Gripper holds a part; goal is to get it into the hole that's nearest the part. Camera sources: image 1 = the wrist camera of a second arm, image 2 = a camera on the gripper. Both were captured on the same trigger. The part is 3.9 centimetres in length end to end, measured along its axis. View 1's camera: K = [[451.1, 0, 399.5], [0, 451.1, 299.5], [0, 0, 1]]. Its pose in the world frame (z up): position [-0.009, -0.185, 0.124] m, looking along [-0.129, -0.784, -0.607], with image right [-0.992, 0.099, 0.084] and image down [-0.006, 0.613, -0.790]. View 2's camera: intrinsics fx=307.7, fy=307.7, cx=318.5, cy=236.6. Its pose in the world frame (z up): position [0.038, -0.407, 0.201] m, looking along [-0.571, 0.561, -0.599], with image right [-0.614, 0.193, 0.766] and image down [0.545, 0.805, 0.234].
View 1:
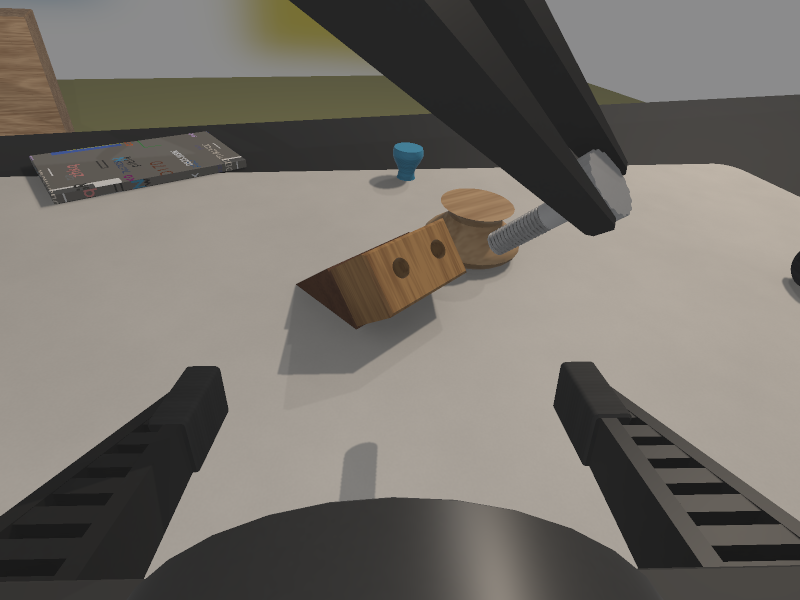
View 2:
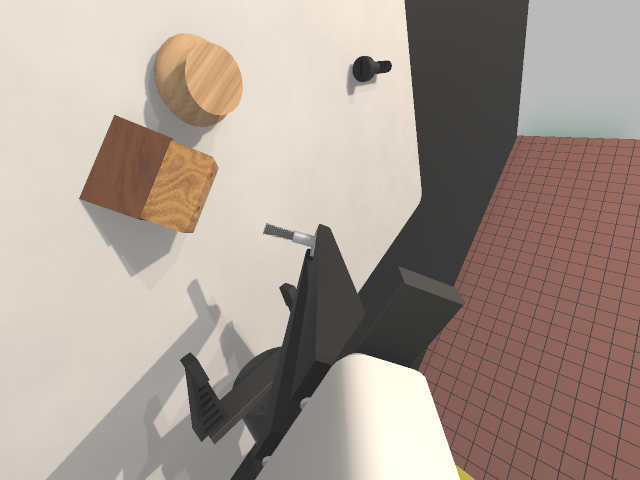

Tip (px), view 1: (495, 244)
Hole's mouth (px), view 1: (401, 267)
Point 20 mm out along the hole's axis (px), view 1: (435, 254)
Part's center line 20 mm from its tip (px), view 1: (547, 216)
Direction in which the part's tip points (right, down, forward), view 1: [-0.60, 0.31, 0.74]
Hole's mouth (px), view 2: (197, 212)
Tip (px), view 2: (264, 228)
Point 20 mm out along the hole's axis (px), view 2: (229, 224)
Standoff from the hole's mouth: 42 mm
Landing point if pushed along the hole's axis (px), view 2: (201, 205)
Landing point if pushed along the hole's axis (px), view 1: (415, 273)
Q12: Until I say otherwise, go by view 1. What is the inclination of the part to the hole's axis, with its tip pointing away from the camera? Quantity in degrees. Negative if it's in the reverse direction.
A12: -4
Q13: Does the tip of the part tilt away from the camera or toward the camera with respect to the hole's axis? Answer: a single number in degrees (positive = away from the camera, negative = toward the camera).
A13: -4
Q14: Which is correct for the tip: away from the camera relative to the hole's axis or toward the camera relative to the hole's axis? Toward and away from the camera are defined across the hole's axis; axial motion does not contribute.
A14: Away
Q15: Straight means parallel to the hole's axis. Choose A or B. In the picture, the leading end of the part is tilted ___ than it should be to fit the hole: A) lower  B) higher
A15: A
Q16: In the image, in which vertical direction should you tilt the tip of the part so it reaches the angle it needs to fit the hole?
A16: Up
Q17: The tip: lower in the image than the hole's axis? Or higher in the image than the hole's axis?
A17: Lower
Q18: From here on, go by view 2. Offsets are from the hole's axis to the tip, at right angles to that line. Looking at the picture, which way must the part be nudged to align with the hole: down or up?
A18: Down
